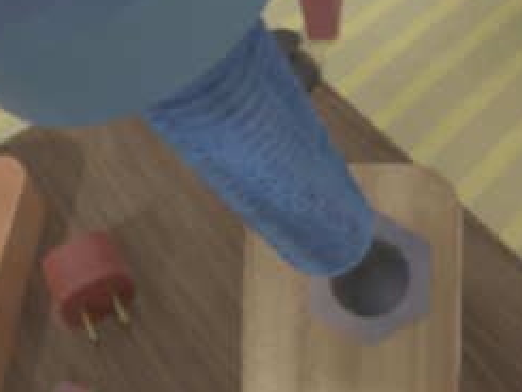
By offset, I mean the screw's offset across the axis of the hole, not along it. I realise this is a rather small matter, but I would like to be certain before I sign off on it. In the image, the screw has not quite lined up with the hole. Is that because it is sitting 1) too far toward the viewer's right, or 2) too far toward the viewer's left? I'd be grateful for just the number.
2
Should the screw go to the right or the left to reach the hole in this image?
The right
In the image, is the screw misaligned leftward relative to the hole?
Yes
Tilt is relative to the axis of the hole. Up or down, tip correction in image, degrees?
Up 10°
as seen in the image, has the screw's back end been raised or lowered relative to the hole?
it's been raised.
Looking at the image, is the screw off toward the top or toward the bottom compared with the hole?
It's off toward the top of the image.
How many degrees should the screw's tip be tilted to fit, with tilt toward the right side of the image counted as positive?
-5°
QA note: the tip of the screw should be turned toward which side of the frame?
Left
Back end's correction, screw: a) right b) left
a
